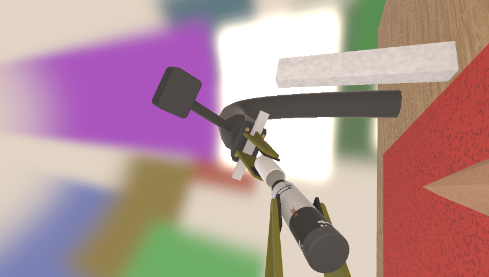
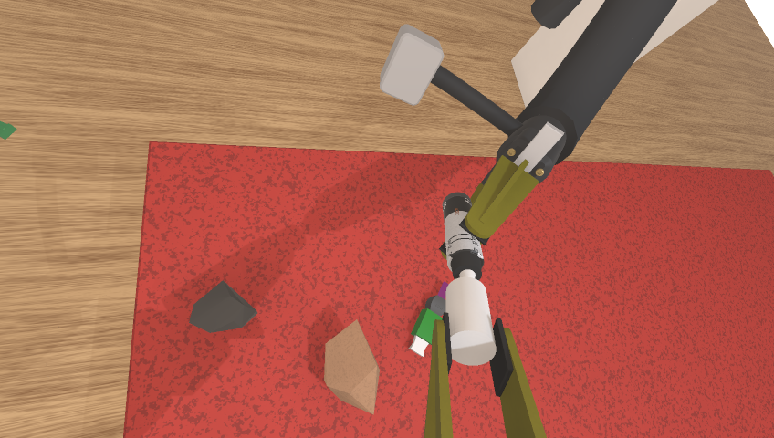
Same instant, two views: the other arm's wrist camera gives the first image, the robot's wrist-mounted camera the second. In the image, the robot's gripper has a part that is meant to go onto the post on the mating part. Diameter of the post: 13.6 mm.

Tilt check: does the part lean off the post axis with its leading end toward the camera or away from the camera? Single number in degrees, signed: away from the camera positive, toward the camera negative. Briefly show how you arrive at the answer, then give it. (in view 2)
If it were straight, the part would be seen about 47° from end-on
It's seen about 39° from end-on
Its rear end leans 47 - 39 = 8° toward the camera, so its leading end points away from the camera
Final answer: +8
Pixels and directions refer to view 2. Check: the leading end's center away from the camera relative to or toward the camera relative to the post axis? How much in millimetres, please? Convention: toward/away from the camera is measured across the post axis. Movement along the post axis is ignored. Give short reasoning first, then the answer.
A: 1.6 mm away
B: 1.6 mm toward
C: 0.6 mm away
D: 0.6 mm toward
View 2: leading end at (465, 292), post at (468, 283)
View 1: leading end at (275, 178), post at (278, 185)
Let g be the gap along the axis, d the offset away from view 2's camera, and s the offset to the right in view 2
s ≈ -1.6 mm
In view 2 it looks 3.5 mm out along the axis: 0.72 g + 0.7 d + 0.01 s = 3.5
In view 1 it looks 4.8 mm out along the axis: 0.48 g - 0.85 d - 0.22 s = 4.8
Solving: g = 6.4 mm, d = -1.6 mm
Final answer: B
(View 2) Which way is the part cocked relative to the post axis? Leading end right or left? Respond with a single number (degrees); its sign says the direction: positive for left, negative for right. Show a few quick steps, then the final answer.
Leading end at (465, 292)
20 mm back along its center line: (469, 329)
If it were straight, that would be at (471, 335)
The difference has a component of 1.8 px left
At about 2.91 px/mm, that's 1.8 / 2.91 = 0.6 mm
Its rear end leans asin(0.6 / 20) = 2° that way, so its leading end points right
Final answer: -2
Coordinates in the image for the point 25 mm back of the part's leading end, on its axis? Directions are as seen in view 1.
(264, 164)
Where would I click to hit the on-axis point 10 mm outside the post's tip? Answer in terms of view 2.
(471, 301)
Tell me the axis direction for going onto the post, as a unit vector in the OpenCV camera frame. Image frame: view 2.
[0.10, -0.56, 0.82]
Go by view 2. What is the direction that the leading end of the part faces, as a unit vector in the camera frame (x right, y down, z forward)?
[0.17, -0.44, 0.88]
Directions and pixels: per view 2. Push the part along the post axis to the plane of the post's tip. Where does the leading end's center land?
(464, 281)
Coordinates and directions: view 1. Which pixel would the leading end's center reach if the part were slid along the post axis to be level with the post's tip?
(278, 182)
